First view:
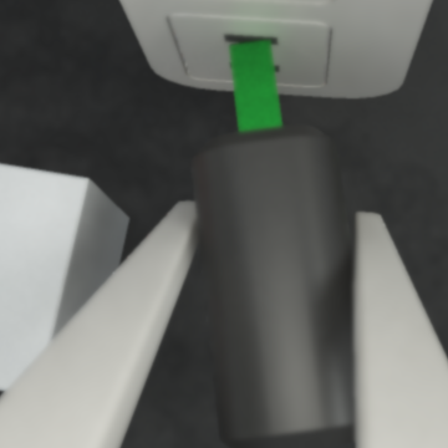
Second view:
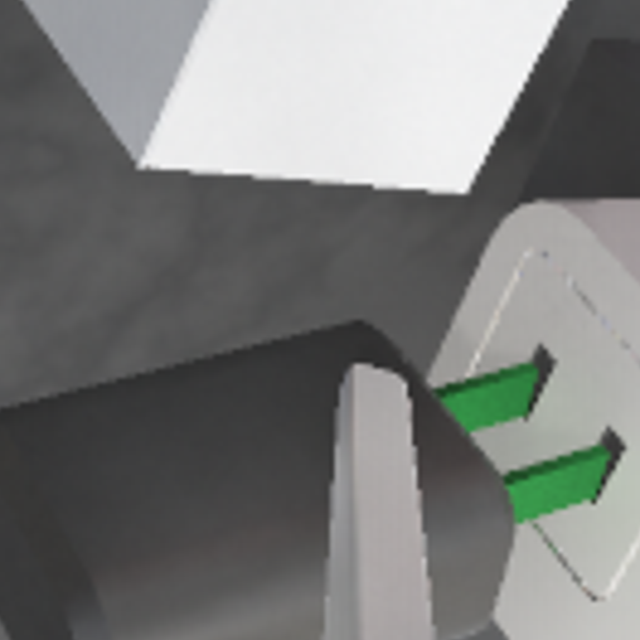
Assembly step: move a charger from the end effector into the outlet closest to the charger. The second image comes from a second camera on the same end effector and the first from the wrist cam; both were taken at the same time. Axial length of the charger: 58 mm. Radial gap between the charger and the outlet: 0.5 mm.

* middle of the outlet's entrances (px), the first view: (252, 54)
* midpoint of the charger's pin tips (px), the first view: (252, 56)
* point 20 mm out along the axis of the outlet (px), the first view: (242, 177)
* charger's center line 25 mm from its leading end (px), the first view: (272, 212)
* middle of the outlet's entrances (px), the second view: (566, 423)
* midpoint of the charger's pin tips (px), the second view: (564, 428)
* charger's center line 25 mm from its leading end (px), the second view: (347, 493)
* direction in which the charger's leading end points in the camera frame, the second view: [0.86, -0.22, 0.45]
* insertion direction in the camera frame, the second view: [0.82, -0.06, 0.57]
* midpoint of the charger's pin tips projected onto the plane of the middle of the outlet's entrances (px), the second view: (570, 428)
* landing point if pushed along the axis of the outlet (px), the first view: (252, 52)
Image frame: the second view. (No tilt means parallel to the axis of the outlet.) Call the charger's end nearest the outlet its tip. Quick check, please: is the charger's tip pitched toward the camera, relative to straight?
Yes
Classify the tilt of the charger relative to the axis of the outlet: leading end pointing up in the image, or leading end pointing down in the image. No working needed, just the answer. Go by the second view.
up
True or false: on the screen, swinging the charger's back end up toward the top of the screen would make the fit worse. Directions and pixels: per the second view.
False
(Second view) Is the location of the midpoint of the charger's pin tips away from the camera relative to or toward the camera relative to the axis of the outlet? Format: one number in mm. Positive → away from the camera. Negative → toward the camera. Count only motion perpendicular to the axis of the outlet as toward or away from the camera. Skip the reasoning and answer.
-0.5
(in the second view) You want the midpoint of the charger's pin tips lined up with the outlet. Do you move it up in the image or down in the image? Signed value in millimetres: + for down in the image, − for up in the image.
-0.5
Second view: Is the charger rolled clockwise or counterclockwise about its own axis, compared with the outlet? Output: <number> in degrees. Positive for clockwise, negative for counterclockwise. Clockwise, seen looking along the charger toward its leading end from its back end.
-1
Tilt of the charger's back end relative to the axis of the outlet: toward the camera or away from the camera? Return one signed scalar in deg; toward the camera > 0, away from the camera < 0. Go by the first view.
+1
